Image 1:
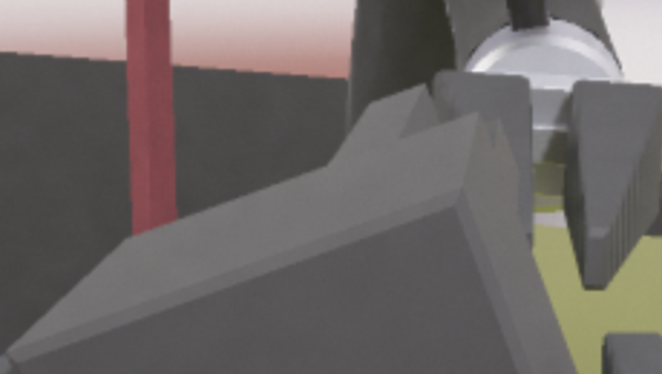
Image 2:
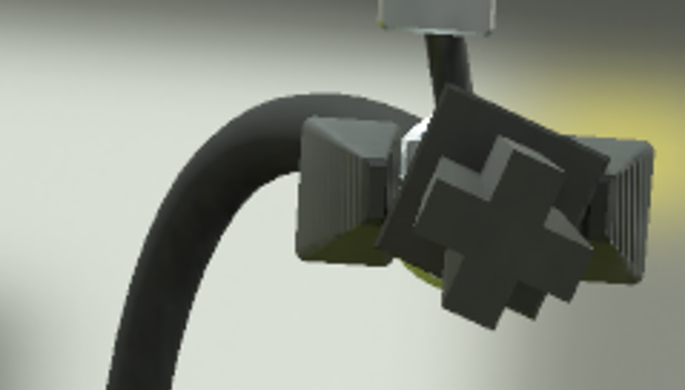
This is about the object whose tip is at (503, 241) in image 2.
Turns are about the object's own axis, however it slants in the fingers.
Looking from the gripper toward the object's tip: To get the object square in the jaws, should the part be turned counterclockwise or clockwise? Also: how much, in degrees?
20° clockwise

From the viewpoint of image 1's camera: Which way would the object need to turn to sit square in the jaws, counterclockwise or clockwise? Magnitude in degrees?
20° clockwise
